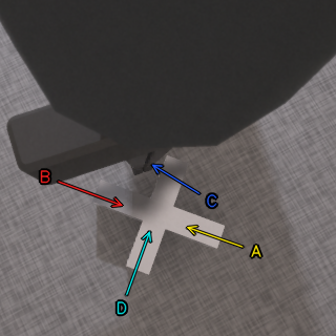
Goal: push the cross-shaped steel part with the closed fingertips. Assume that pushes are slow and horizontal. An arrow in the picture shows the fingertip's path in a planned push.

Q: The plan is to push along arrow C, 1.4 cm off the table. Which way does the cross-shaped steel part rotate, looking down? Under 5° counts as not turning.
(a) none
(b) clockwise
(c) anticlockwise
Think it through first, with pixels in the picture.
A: The push goes from [199, 193] to [152, 165].
In the picture, it goes mostly left.
The center of mass is at [156, 214].
The push's line passes above the center of mass.
Pushing left, above the center of mass, turns it counterclockwise.
Answer: c
